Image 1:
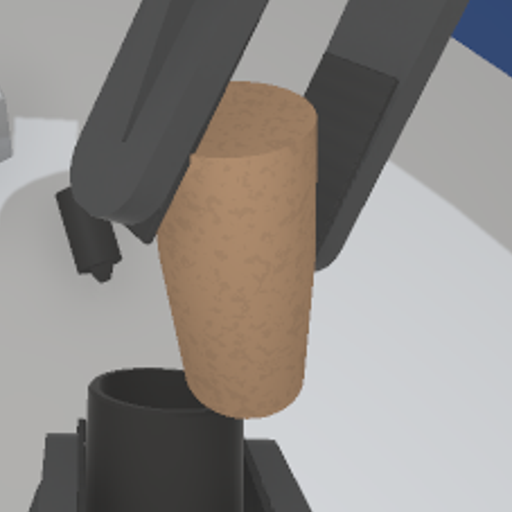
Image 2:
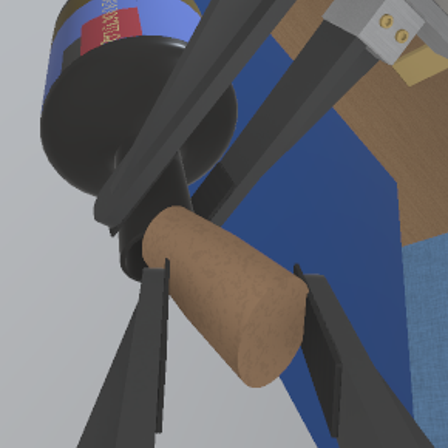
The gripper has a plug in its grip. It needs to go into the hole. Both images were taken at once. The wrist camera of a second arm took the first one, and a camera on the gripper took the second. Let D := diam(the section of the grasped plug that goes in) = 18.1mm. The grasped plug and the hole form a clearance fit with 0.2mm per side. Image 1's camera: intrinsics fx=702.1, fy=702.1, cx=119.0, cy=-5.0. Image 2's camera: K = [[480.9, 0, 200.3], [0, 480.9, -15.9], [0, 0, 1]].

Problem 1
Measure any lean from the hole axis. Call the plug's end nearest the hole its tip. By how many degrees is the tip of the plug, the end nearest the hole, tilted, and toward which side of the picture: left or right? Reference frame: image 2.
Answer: 28° to the left
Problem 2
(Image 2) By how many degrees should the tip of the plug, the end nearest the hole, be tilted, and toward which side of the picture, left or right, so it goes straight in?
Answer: 28° to the right
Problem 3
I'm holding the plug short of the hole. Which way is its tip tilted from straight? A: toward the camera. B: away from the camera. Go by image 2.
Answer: B
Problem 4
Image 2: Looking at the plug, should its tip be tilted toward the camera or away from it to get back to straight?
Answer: toward
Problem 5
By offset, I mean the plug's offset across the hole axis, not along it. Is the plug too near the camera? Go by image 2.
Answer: Yes
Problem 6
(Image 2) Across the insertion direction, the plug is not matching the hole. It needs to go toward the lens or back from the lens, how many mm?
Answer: Back from the lens, 13.3 mm.
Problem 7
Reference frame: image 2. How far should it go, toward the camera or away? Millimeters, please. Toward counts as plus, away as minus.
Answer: -13.3 mm
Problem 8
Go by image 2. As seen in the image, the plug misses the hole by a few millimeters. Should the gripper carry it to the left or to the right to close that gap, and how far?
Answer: To the left, 2.3 mm
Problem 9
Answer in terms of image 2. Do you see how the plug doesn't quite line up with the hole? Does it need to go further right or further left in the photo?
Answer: It needs to go further left.
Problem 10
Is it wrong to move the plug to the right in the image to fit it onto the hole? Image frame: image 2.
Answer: Yes
